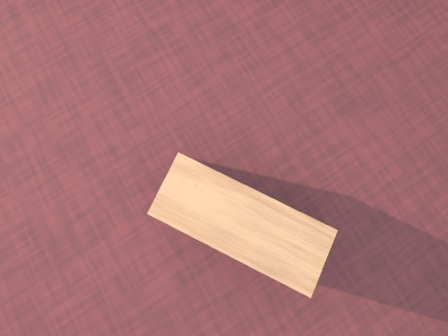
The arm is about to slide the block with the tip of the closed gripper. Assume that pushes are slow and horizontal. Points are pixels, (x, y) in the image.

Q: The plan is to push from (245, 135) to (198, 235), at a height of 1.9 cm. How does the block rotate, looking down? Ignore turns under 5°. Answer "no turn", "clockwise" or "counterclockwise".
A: counterclockwise
